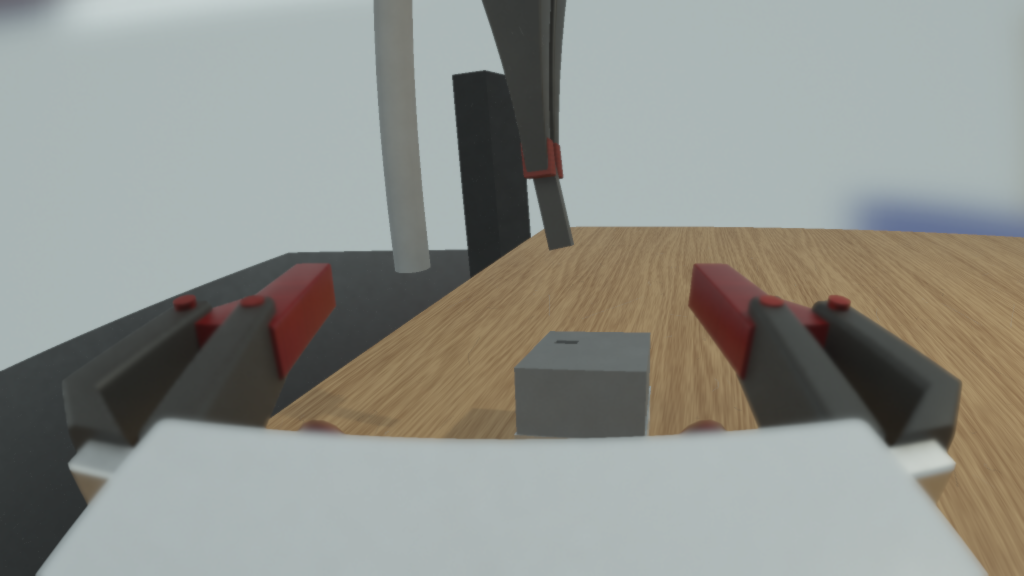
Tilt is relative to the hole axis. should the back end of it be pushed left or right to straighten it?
right

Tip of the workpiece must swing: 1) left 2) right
1

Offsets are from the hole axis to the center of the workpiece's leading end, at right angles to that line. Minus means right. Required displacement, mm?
-1.2 mm

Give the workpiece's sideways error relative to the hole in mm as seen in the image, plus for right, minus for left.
-1.2 mm

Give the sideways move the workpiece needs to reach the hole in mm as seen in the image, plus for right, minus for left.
+1.2 mm

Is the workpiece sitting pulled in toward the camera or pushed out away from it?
Pulled in toward the camera, 8.1 mm.

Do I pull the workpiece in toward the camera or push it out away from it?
Push it out away from the camera, 8.1 mm.

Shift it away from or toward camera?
Away
